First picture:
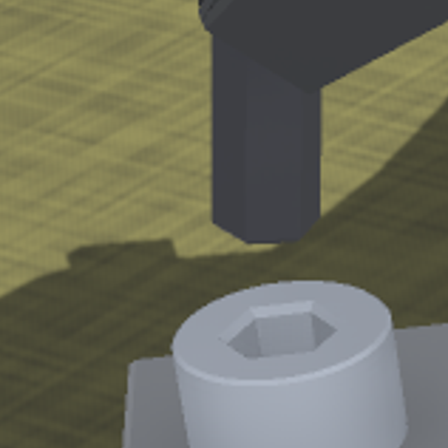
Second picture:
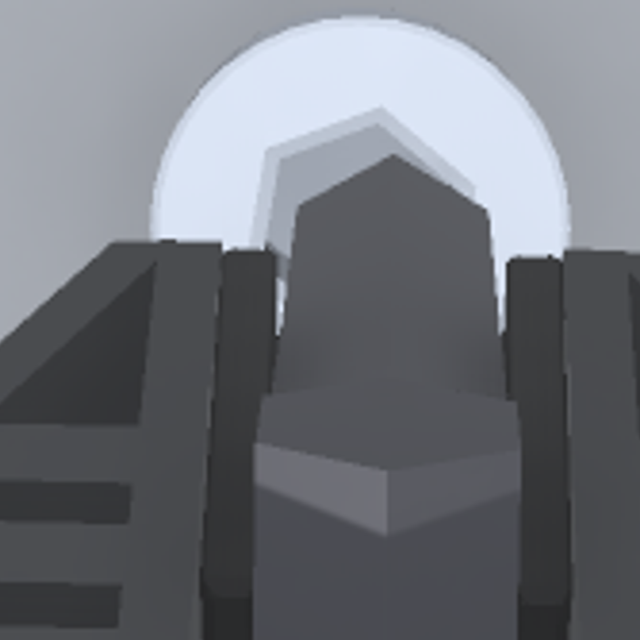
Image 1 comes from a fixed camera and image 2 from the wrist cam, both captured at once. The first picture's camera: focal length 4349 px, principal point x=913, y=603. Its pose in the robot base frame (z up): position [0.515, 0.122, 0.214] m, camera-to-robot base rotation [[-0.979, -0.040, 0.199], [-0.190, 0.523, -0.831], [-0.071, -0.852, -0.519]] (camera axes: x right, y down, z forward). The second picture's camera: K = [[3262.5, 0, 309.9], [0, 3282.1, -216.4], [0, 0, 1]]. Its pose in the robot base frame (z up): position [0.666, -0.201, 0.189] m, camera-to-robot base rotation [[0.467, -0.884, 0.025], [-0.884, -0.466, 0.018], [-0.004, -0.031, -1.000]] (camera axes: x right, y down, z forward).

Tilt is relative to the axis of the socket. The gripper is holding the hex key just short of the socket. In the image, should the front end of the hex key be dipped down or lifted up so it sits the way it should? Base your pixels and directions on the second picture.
down
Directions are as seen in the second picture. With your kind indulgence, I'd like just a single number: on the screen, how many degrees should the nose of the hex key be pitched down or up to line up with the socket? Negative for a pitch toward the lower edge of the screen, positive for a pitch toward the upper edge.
-9°
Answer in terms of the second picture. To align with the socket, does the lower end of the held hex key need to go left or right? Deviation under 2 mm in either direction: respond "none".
none
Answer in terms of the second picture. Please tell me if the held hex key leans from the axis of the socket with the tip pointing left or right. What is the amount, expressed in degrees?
right, 1°
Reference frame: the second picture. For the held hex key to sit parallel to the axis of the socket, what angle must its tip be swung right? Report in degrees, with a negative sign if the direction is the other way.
-1
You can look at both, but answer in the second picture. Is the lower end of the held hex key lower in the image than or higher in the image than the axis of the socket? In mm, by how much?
lower, 0.3 mm
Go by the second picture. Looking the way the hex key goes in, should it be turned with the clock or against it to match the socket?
With it
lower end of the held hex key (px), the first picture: x=266, y=225
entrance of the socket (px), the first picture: x=281, y=329
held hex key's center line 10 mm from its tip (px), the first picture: x=266, y=124
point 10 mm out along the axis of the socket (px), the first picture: x=265, y=231
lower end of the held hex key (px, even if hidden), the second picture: x=391, y=258
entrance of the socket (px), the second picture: x=360, y=229
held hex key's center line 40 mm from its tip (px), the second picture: x=385, y=582
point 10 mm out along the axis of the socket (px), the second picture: x=362, y=252
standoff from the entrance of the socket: 9.9 mm
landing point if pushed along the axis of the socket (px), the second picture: x=387, y=235
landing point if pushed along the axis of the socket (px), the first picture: x=281, y=322
